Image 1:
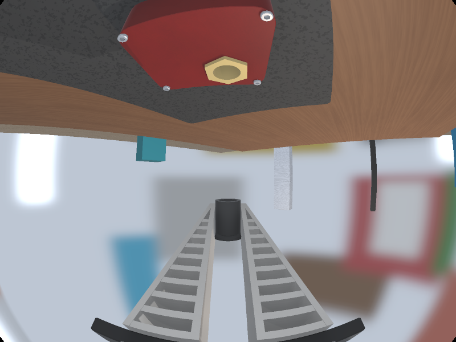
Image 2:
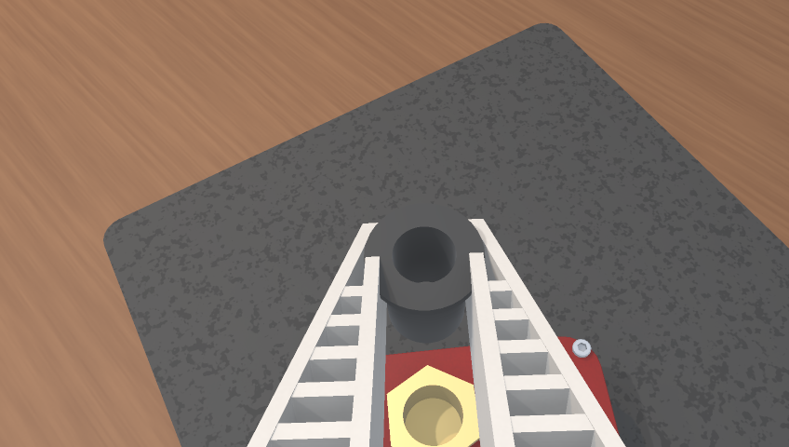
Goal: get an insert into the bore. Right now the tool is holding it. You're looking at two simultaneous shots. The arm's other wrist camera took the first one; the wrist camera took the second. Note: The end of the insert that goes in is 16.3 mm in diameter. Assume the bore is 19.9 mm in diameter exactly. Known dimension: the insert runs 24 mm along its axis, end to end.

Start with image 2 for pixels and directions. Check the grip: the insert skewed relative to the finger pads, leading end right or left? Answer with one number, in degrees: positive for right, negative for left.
0.0

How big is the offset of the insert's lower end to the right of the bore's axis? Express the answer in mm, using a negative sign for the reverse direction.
-1.0

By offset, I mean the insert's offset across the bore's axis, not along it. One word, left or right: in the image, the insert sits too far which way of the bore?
left

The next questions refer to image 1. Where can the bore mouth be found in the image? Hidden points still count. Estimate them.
(226, 72)

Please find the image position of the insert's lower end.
(227, 200)

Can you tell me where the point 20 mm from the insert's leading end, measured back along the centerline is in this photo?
(227, 230)

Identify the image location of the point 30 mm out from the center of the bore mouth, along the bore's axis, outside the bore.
(226, 109)

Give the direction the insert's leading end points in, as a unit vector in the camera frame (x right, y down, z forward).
[0.00, -1.00, 0.03]

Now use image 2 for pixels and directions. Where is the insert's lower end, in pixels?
(426, 306)

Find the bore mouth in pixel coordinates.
(433, 414)

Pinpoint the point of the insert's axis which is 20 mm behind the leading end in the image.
(424, 263)

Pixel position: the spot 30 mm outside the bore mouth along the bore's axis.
(432, 388)

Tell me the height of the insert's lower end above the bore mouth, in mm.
89.2 mm

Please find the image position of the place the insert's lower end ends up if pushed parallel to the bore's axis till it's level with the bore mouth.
(430, 414)

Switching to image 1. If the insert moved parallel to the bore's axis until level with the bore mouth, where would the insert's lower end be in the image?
(228, 72)
